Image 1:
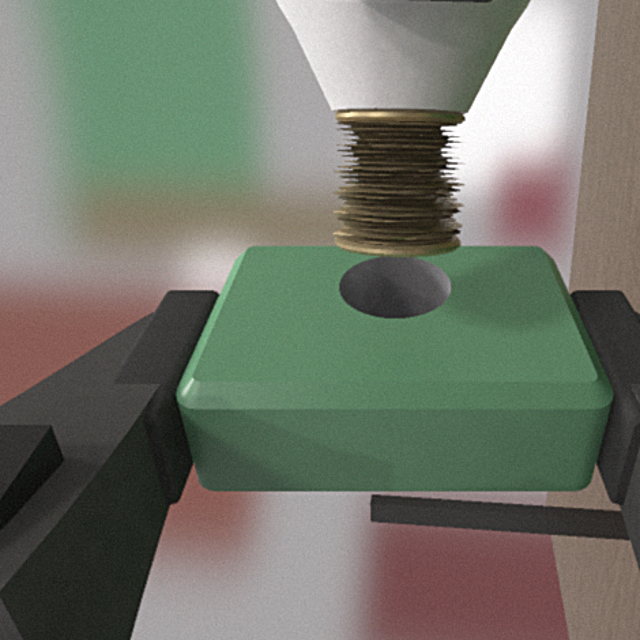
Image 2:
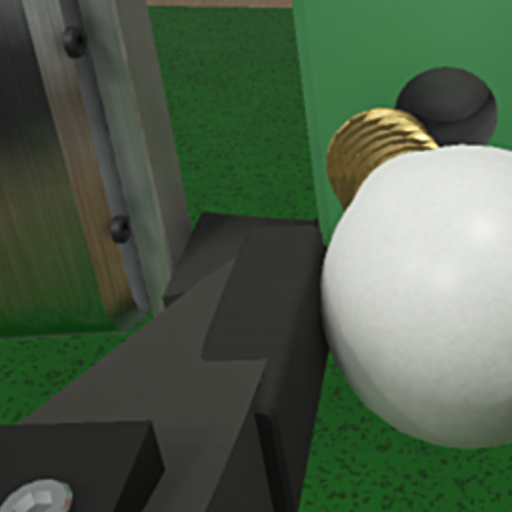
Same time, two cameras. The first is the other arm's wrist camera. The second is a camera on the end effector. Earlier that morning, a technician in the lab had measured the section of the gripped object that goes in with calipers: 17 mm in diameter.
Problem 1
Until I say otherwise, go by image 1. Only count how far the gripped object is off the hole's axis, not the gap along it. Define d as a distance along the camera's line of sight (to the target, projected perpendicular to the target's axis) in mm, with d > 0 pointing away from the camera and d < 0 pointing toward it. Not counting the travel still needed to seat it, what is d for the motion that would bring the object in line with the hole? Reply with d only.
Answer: 11
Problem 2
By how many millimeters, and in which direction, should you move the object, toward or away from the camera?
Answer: 11 mm away from the camera
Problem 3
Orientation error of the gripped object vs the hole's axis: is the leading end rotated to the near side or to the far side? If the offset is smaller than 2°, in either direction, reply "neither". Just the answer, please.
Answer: near side
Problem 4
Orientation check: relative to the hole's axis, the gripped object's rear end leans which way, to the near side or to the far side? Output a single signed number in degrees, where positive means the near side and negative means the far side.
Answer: -20
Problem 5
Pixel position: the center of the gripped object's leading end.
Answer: [397, 246]
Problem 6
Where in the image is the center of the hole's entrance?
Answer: [394, 284]
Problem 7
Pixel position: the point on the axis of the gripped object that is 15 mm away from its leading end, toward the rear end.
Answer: [399, 128]
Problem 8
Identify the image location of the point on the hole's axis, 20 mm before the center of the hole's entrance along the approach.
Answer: [394, 166]
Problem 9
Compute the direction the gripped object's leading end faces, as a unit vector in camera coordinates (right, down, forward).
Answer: [-0.02, 0.99, 0.17]
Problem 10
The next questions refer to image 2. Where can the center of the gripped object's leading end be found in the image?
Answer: [376, 155]
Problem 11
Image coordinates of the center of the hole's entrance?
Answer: [446, 115]
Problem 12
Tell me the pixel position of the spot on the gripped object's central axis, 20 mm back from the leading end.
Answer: [419, 218]
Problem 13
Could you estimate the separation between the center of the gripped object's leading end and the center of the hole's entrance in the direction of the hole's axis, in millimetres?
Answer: 13
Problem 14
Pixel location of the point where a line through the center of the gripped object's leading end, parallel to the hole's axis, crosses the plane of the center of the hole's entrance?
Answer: [382, 120]
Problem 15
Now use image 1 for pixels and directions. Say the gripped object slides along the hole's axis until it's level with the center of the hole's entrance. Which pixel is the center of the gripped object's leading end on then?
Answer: [397, 327]
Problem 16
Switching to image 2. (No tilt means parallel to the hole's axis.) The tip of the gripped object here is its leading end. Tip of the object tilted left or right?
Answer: Left
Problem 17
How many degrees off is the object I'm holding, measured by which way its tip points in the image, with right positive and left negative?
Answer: -20°
